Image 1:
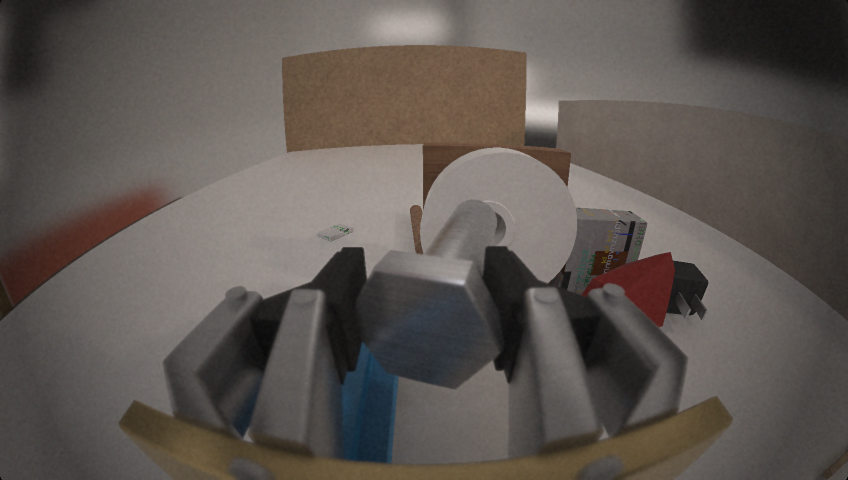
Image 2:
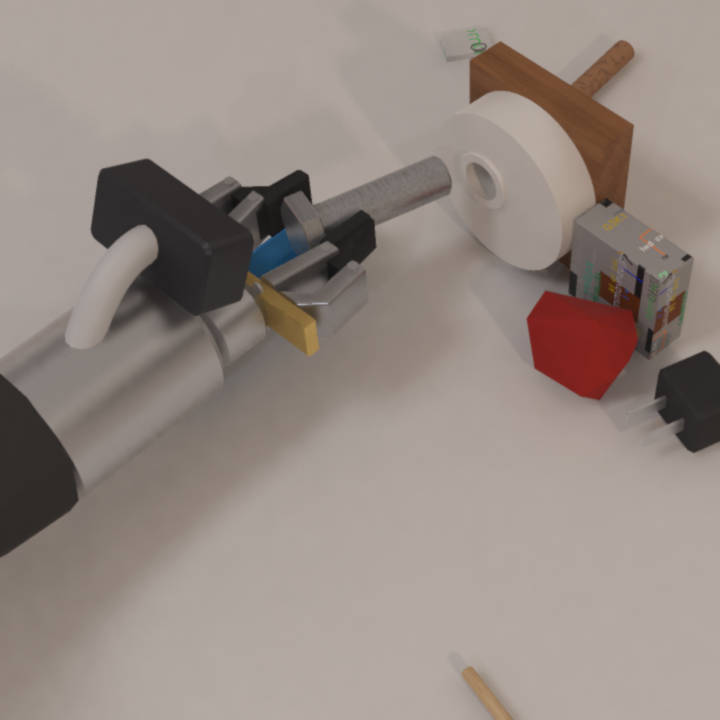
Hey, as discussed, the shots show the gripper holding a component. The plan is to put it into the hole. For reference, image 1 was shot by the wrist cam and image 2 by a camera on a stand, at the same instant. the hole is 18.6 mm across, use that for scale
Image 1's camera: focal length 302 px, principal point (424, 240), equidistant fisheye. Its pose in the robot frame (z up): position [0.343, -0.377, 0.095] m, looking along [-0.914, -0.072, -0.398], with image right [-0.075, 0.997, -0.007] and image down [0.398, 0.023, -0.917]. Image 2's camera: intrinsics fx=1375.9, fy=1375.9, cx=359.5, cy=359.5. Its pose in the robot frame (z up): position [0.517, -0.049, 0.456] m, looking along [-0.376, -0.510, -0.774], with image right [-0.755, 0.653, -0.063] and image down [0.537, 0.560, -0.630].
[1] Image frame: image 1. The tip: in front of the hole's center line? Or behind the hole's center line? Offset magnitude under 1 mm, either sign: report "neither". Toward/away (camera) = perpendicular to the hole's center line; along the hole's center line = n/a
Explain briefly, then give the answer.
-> Image 1: tip at (474, 220), hole at (486, 229)
Image 2: tip at (443, 174), hole at (481, 181)
Let g be the gap along the axis, d the offset away from image 1's camera, and s the offset to the right in image 1
s ≈ -3.5 mm
In image 1 it looks -4.8 mm out along the axis: 0.38 g + 0.92 d + 0.03 s = -4.8
In image 2 it looks 11.5 mm out along the axis: 0.86 g + 0.29 d - 0.42 s = 11.5
Solving: g = 15.5 mm, d = -11.5 mm
Final answer: in front
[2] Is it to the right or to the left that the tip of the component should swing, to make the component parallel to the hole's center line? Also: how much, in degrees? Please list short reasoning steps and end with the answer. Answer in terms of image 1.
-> Tip at (474, 220)
50 mm back along its center line: (442, 288)
If it were straight, that would be at (490, 289)
The difference has a component of 45.6 px to the left
At about 4.05 px/mm, that's 45.6 / 4.05 = 11.3 mm
Its tail end leans asin(11.3 / 50) = 13° that way, so its tip points to the right
Final answer: 13 degrees left
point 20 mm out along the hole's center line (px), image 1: (491, 248)
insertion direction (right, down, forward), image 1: [0.08, -0.40, 0.91]
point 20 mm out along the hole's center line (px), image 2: (446, 204)
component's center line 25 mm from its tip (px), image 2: (390, 196)
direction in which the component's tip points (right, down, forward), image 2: [0.89, -0.40, 0.24]
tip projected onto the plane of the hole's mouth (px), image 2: (469, 156)
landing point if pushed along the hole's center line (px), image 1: (471, 208)
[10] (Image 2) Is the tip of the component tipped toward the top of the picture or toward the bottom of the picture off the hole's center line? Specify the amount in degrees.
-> 10 degrees down
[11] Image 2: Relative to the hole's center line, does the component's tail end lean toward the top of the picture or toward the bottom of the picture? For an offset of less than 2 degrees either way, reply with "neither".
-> up
